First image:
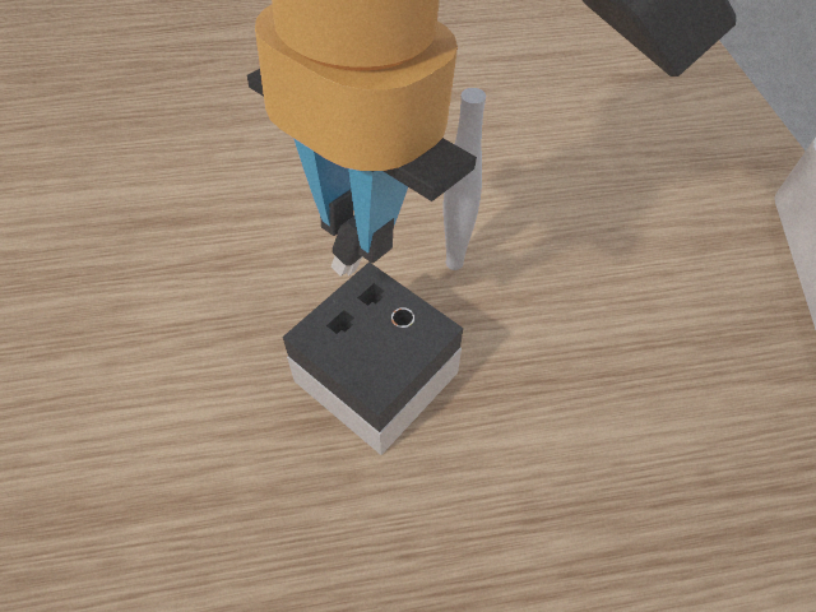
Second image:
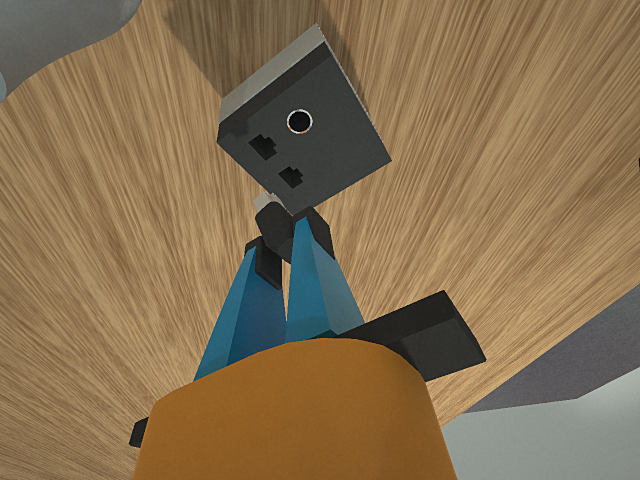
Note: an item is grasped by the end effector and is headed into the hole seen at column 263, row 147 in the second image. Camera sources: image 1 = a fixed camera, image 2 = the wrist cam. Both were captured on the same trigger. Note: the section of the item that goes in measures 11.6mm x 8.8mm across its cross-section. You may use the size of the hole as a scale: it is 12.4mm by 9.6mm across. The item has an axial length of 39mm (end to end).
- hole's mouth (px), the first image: [370, 294]
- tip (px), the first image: [344, 265]
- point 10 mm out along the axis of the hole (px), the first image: [370, 282]
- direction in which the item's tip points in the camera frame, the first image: [-0.28, 0.40, 0.87]
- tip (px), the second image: [267, 204]
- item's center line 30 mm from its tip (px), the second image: [286, 239]
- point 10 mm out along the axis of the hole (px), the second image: [263, 159]
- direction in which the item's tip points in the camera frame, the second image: [-0.36, -0.51, 0.78]
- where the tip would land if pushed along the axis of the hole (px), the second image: [265, 168]
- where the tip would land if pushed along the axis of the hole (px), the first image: [348, 299]

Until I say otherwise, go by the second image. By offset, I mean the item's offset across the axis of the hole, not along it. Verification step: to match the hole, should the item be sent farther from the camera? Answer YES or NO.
NO

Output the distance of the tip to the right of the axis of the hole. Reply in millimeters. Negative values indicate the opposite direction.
0.9

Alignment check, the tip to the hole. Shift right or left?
left

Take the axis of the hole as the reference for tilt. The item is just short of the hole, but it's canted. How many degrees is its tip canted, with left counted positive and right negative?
+12°

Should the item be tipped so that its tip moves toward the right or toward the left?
Its tip should move toward the right.

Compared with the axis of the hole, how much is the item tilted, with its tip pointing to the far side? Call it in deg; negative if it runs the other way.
14

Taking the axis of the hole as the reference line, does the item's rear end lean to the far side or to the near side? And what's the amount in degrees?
near side, 14°

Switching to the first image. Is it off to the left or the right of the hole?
left

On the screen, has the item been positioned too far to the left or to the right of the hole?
It has been positioned too far to the left.
